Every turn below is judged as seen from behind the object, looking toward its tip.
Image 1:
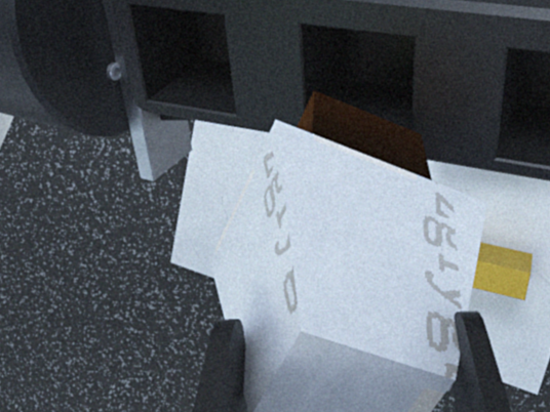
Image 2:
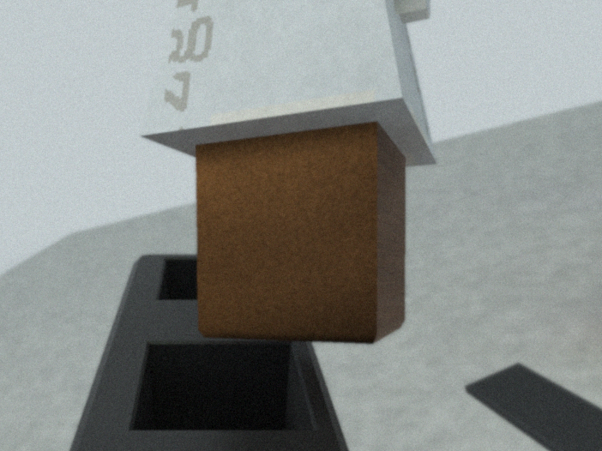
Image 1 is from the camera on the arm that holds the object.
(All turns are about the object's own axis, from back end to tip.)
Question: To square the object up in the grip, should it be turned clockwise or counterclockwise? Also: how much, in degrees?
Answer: Counterclockwise, 26°
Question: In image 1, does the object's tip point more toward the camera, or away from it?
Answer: Away
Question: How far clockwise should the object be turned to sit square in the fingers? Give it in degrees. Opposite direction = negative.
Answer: -26
